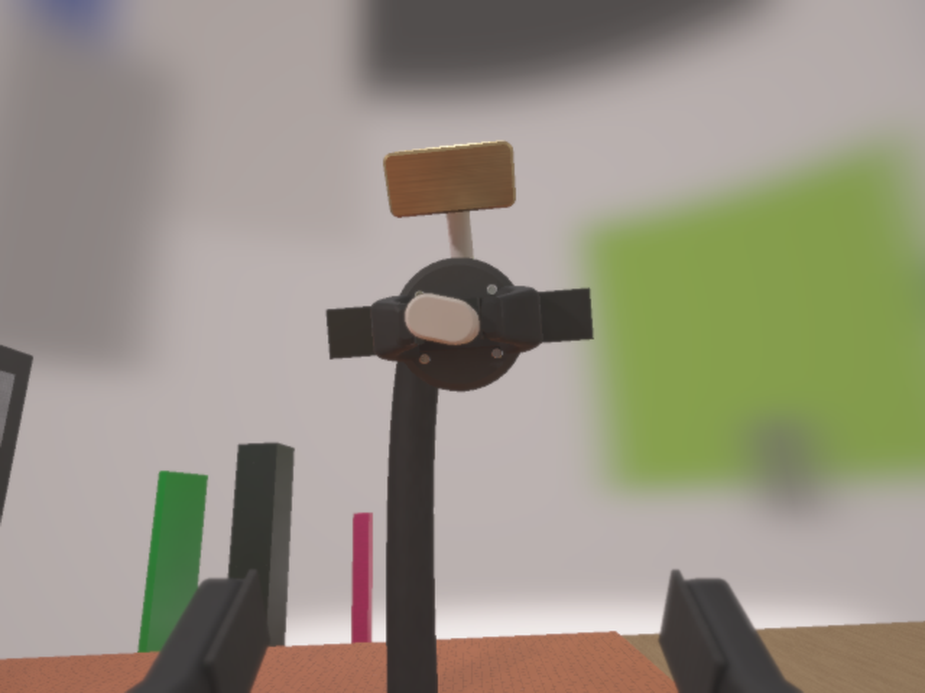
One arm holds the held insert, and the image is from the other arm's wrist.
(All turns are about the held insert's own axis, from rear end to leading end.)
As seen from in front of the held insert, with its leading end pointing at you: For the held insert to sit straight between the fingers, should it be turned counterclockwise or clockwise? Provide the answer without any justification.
Counterclockwise
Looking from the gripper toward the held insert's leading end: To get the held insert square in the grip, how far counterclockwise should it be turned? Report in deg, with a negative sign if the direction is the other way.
-16.3
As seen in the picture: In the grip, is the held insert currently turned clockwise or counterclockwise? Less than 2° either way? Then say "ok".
Clockwise
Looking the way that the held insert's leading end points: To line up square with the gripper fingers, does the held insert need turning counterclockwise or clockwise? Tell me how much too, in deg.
Clockwise, 16.3°
